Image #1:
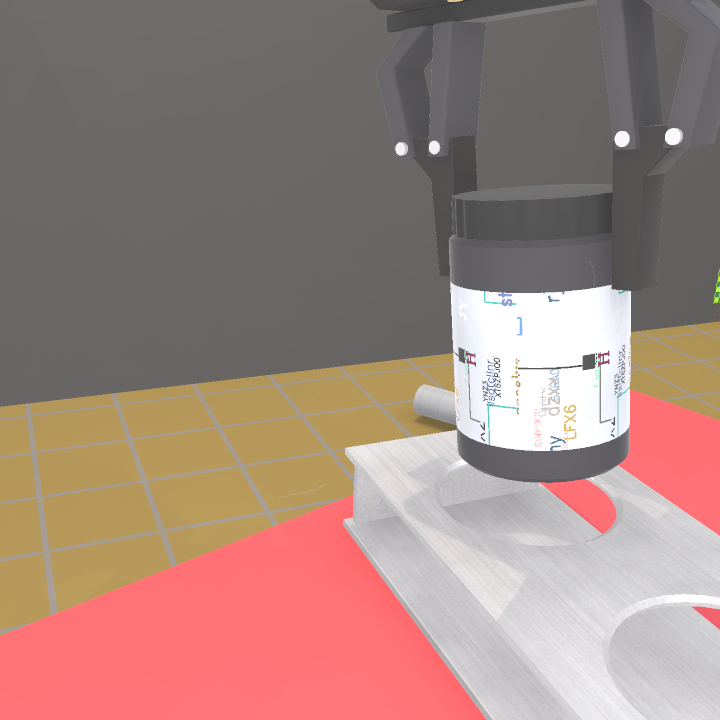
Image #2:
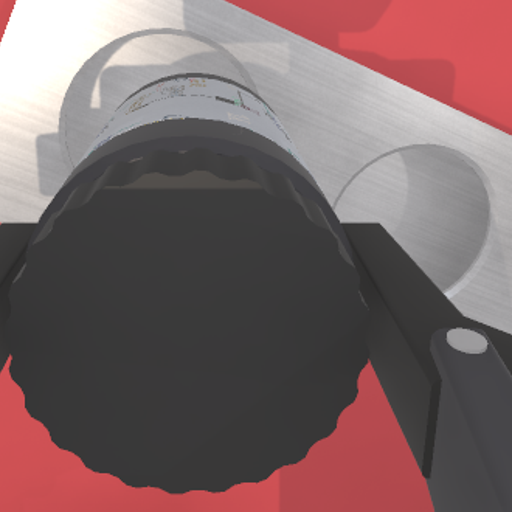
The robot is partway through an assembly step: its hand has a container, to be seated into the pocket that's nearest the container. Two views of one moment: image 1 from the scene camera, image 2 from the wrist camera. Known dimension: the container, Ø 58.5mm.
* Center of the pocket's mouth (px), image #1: (527, 494)
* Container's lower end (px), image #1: (541, 452)
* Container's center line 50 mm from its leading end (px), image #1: (539, 312)
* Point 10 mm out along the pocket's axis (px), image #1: (529, 470)
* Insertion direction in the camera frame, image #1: [-0.03, 0.93, 0.36]
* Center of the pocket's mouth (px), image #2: (163, 132)
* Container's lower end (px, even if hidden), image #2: (194, 168)
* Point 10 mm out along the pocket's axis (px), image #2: (166, 140)
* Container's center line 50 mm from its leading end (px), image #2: (191, 237)
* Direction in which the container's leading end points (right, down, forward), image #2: [0.00, -0.25, 0.97]
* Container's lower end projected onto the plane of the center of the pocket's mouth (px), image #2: (185, 148)
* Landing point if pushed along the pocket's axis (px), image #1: (535, 507)

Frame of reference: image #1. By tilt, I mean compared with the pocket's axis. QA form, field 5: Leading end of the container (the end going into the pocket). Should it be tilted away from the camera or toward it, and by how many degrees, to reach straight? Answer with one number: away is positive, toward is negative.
5°

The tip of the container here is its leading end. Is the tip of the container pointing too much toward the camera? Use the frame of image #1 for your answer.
Yes

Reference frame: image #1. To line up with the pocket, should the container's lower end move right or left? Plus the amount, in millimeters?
Left, 3.5 mm

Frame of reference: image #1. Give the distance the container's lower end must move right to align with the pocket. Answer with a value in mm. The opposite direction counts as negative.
-3.5

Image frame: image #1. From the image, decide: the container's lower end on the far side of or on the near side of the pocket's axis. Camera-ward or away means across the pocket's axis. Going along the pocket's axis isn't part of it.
Near side

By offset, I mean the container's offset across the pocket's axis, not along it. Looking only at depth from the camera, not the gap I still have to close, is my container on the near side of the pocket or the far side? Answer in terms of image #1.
It's on the near side.

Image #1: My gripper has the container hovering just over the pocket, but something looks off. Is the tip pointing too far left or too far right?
Too far right.

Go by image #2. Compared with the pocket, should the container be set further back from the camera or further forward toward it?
Further forward

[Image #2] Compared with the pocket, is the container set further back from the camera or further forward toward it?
Further back
